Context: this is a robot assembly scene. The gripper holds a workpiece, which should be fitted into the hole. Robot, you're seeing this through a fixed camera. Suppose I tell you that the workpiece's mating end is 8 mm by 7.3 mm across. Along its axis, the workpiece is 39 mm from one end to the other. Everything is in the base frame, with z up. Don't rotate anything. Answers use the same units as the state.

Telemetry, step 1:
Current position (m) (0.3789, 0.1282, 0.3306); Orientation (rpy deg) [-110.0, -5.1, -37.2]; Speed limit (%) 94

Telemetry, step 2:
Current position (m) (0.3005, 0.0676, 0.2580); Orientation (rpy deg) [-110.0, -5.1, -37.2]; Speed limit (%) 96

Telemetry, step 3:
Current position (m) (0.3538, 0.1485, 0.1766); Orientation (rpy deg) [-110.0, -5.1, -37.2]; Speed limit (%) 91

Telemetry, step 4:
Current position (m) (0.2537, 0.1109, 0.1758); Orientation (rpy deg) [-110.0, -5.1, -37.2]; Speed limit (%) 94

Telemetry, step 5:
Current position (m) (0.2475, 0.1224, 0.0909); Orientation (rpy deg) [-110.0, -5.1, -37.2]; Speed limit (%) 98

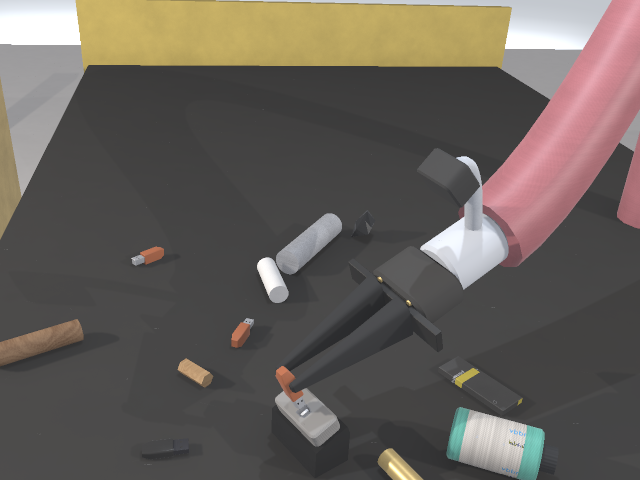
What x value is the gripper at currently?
0.2475
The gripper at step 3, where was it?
(0.3538, 0.1485, 0.1766)
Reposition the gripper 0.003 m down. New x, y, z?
(0.2475, 0.1224, 0.0879)
